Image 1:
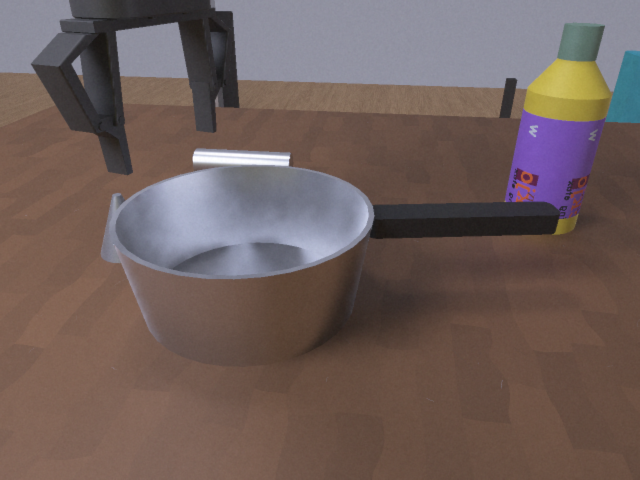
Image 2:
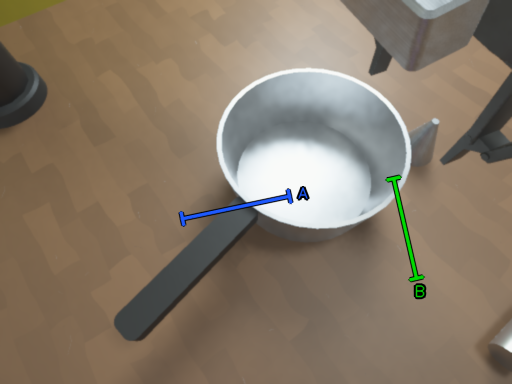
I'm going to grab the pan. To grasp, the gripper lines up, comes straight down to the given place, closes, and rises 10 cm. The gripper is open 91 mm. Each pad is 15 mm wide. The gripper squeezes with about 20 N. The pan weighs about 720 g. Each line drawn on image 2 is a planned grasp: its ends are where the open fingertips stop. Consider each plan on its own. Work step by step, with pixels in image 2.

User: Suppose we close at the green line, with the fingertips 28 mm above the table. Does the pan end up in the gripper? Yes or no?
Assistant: Open fingertips: (393, 178) and (416, 278)
Way in: a finger hits the pan at (406, 151).
Answer: No

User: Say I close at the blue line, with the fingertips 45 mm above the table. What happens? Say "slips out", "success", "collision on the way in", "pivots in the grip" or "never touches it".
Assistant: Open fingertips: (182, 218) and (289, 196)
Way in: clear.
The fingers overlap it by 21 mm from their tips.
Width at the pads: 19 mm
Once gripped, the pads press on it about 25° from head-on.
Weight: about 720 g
Center of mass: (301, 167), 74 mm horizontally from the middle of where it's gripped
That's more twist than the pads can resist.
Answer: pivots in the grip
